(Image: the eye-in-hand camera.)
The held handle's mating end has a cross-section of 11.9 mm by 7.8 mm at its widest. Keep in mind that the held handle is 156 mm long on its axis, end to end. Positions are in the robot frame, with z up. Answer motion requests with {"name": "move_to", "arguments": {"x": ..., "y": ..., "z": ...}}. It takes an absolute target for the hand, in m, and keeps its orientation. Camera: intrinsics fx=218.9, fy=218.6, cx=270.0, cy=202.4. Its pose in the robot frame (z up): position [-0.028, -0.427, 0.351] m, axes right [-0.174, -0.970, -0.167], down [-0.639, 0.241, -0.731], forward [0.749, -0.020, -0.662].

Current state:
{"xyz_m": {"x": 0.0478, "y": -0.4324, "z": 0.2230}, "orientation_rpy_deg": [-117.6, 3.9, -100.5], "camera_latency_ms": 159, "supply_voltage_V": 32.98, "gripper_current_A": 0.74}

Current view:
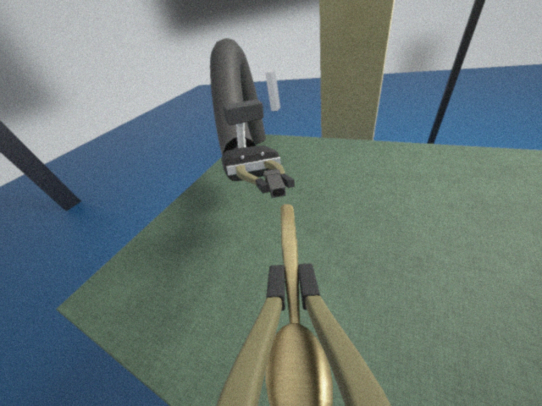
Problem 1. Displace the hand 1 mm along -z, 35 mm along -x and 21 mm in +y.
{"name": "move_to", "arguments": {"x": 0.0128, "y": -0.4114, "z": 0.2220}}
